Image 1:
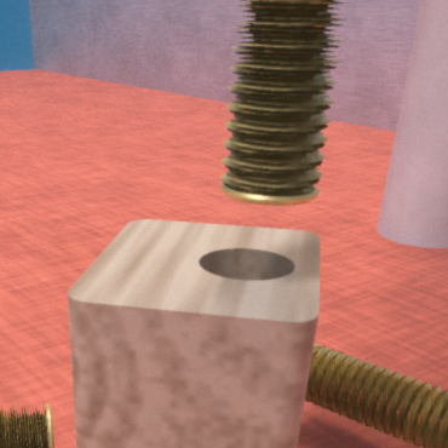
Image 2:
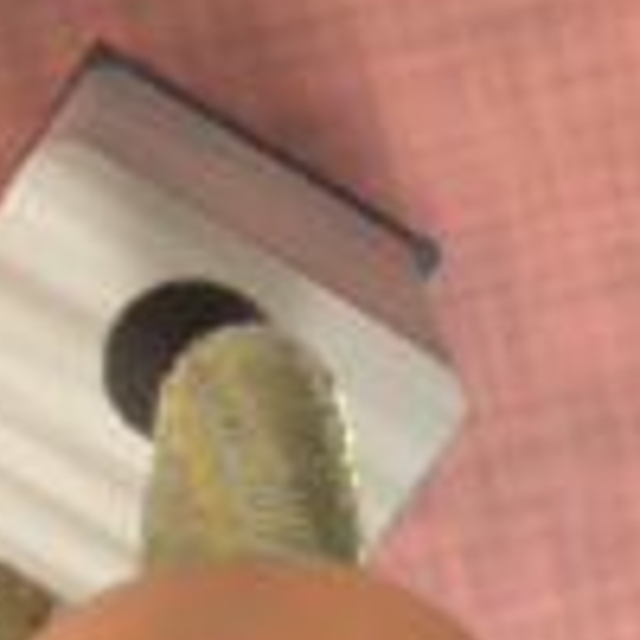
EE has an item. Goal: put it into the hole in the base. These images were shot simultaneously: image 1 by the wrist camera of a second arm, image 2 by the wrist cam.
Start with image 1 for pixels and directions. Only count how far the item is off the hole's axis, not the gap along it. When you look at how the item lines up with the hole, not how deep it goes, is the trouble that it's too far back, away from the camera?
No
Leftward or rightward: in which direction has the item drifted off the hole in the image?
Rightward
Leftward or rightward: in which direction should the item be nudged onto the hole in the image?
Leftward
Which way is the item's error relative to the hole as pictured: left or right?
Right
